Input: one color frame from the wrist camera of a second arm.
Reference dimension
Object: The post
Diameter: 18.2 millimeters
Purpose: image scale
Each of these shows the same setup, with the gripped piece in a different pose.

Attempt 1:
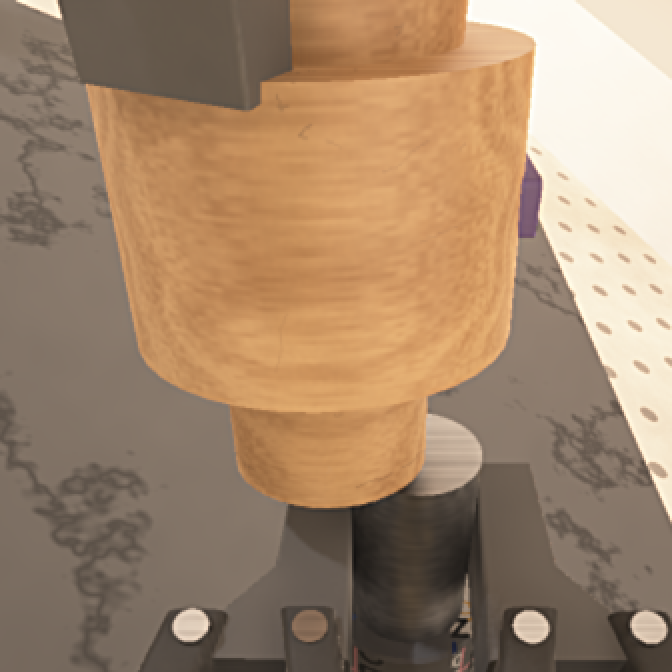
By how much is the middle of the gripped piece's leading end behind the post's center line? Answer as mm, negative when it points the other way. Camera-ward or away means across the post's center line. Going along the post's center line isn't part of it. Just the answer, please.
-2.8

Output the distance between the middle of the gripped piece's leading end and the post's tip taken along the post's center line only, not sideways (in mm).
1.6

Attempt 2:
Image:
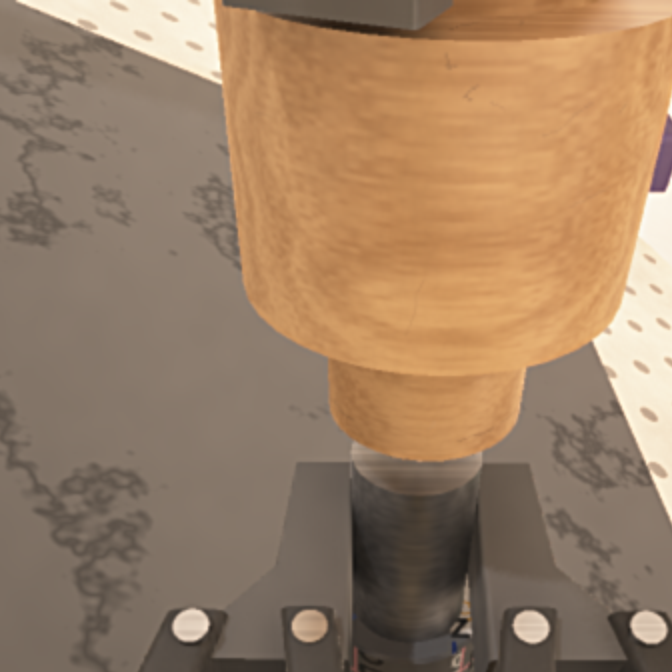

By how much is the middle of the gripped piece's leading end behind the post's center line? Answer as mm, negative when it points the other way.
1.6

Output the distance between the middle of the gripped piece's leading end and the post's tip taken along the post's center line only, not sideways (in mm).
7.3

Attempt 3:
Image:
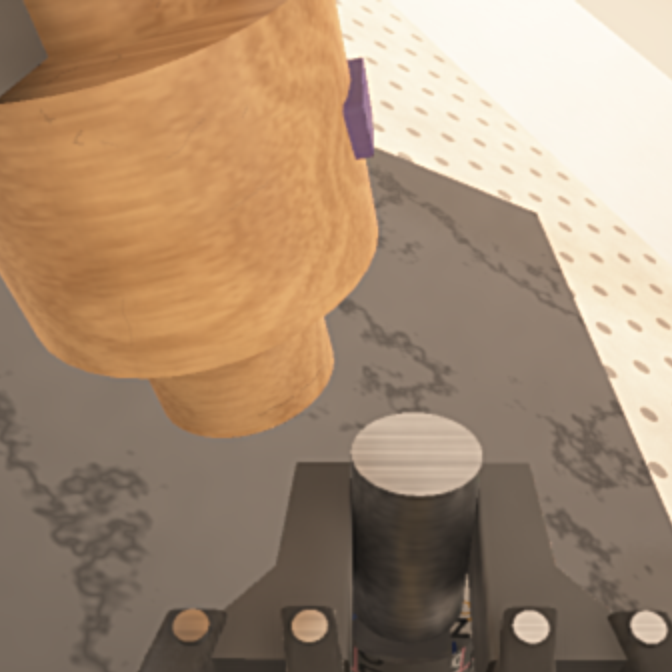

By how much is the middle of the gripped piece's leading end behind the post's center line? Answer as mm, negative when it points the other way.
11.1

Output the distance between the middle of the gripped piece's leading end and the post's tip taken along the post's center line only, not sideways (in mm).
5.6

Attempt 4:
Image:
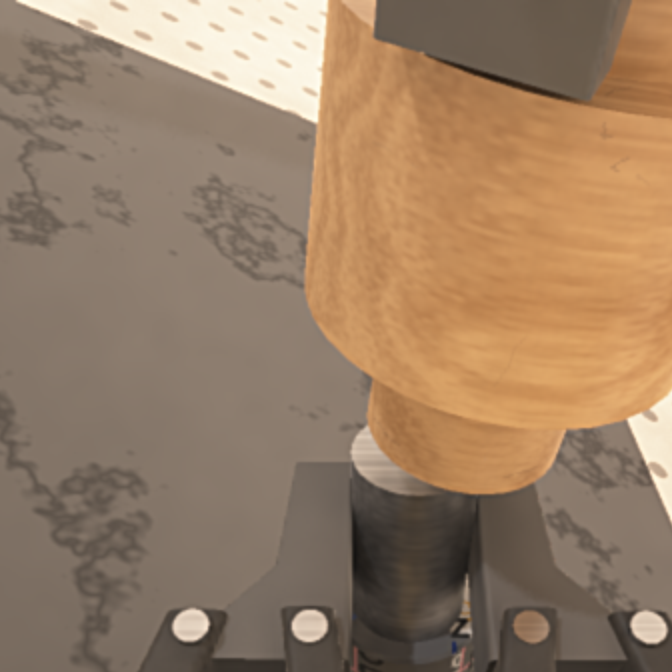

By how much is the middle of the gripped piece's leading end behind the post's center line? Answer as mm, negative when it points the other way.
-1.8

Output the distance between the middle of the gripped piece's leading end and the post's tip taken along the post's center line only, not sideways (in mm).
6.2

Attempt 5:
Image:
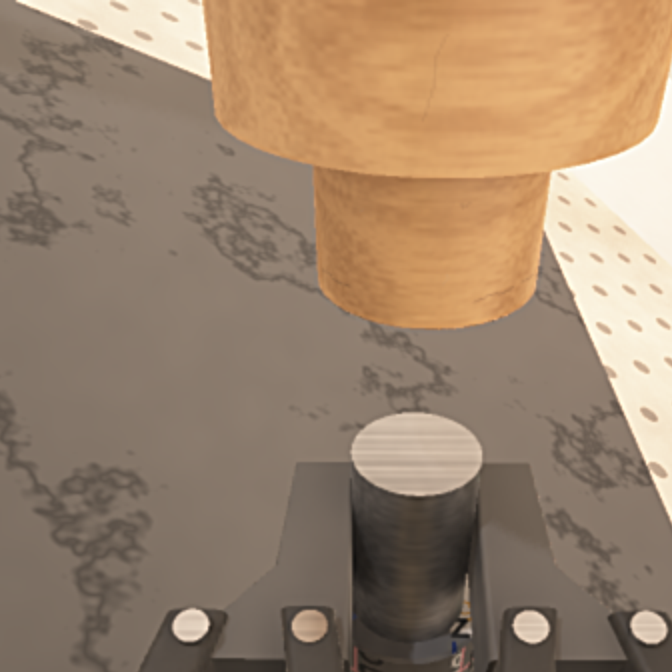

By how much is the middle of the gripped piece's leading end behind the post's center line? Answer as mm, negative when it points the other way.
0.1

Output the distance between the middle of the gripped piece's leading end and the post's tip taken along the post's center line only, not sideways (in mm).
25.9
